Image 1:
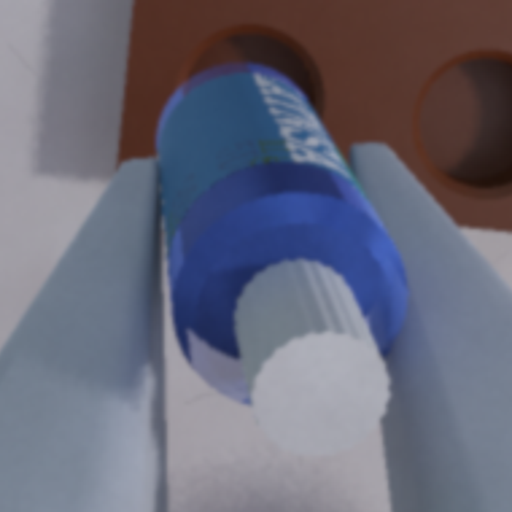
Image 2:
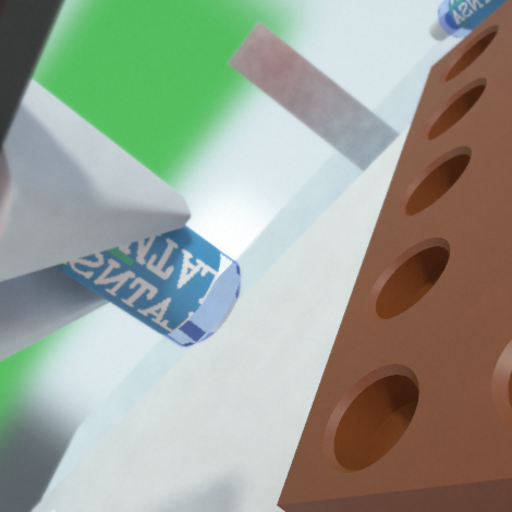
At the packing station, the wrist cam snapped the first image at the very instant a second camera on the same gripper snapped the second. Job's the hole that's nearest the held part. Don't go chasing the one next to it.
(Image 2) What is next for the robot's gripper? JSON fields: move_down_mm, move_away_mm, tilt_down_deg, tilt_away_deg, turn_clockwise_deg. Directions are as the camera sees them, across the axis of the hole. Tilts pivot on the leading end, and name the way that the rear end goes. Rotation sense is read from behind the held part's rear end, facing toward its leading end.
{"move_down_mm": -1.7, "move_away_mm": -1.5, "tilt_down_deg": -3, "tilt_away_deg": 12, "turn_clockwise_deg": 0}
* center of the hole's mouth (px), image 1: [249, 99]
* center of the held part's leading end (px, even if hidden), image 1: [235, 135]
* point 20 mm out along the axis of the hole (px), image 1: [250, 113]
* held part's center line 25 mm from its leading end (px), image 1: [260, 209]
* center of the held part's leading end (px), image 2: [212, 306]
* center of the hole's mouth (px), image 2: [367, 416]
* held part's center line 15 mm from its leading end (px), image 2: [157, 269]
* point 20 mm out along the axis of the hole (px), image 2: [295, 360]
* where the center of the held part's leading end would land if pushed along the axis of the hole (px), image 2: [359, 419]
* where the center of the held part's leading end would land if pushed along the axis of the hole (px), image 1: [237, 100]

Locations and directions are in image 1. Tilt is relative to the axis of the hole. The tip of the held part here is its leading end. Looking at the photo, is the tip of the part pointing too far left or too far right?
It's pointing too far left.

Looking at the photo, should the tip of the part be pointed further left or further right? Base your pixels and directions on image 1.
It should be pointed further right.
